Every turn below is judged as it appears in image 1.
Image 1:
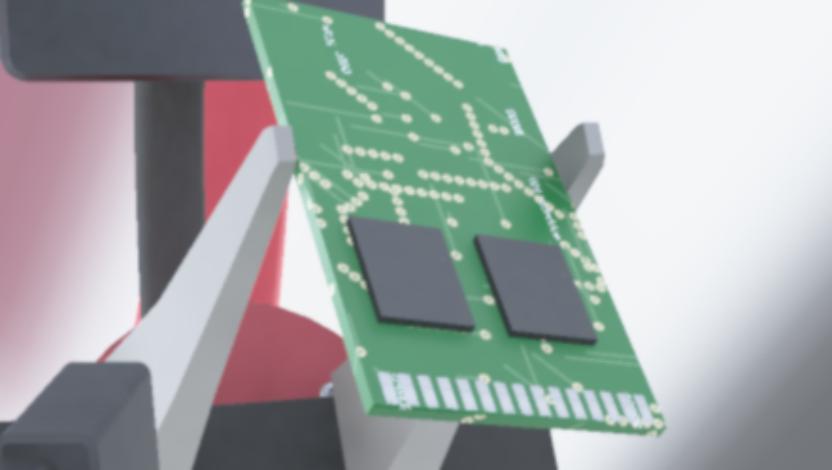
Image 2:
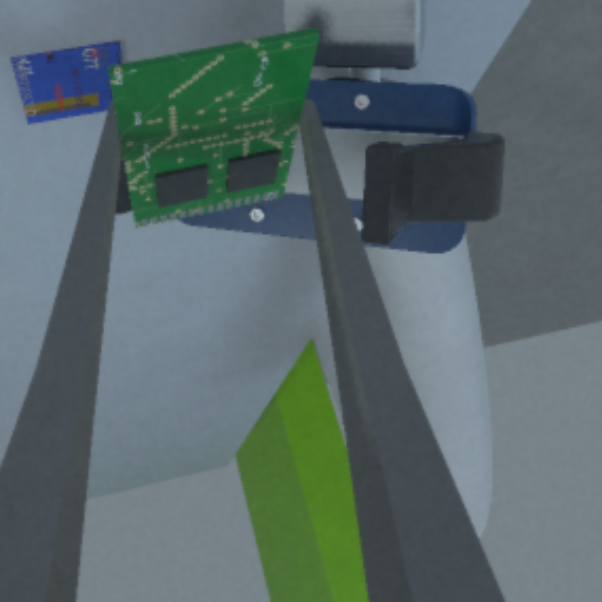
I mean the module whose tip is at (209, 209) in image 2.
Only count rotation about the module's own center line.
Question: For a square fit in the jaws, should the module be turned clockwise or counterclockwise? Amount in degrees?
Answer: Counterclockwise, 13°
